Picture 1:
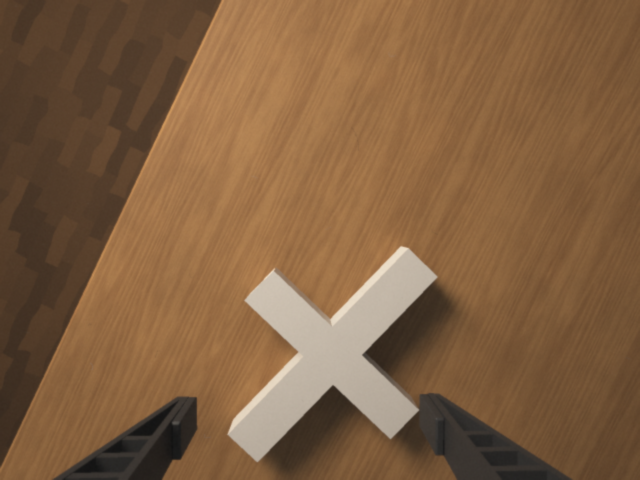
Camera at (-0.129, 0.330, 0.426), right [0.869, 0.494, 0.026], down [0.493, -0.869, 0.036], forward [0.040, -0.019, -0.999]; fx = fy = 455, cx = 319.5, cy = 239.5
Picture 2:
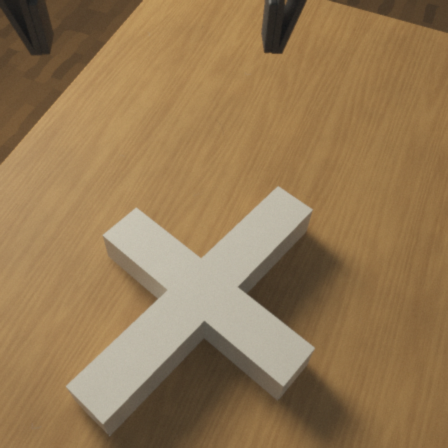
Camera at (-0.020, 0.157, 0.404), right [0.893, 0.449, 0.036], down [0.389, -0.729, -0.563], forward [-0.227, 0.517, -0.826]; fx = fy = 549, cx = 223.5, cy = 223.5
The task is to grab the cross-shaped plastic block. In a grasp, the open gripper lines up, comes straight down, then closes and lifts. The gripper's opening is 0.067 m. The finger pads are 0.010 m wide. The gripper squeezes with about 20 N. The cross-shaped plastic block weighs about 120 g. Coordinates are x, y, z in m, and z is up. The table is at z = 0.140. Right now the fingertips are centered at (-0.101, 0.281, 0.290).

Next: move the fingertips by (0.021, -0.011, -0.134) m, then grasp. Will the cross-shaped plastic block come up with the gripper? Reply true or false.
true

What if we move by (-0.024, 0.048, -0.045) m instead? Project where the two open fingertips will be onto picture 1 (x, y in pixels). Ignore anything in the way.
(230, 231) and (398, 230)

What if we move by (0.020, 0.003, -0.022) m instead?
(265, 407) and (455, 404)
